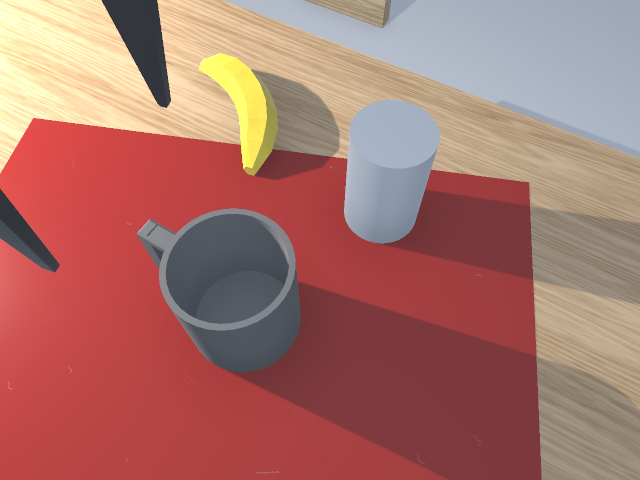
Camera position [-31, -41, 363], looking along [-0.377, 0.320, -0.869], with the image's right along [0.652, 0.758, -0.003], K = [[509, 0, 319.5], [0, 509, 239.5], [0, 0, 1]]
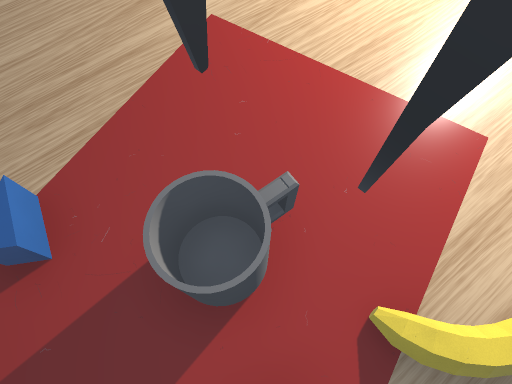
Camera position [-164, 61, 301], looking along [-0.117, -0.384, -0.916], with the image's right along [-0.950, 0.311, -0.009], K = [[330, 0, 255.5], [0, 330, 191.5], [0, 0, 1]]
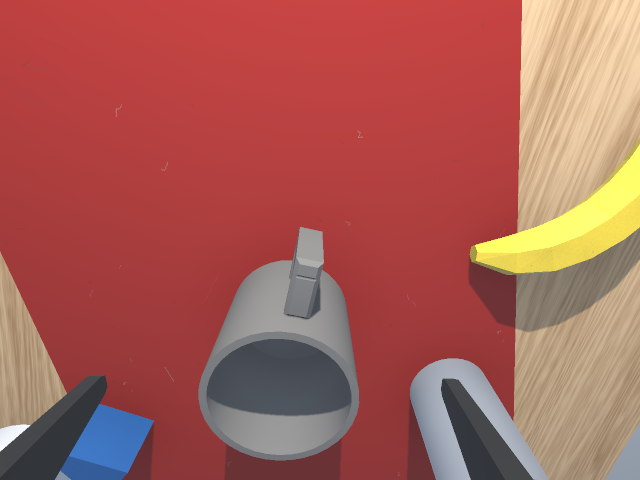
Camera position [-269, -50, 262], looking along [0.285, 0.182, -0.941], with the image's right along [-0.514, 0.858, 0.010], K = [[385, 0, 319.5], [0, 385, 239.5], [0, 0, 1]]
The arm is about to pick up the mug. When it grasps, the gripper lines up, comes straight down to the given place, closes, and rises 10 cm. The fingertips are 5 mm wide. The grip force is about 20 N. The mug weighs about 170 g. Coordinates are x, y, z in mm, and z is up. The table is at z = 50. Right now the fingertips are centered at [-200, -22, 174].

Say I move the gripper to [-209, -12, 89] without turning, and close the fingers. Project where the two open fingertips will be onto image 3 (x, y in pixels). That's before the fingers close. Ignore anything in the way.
[222, 255] and [415, 258]

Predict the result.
It's held firmly, and lifts cleanly.
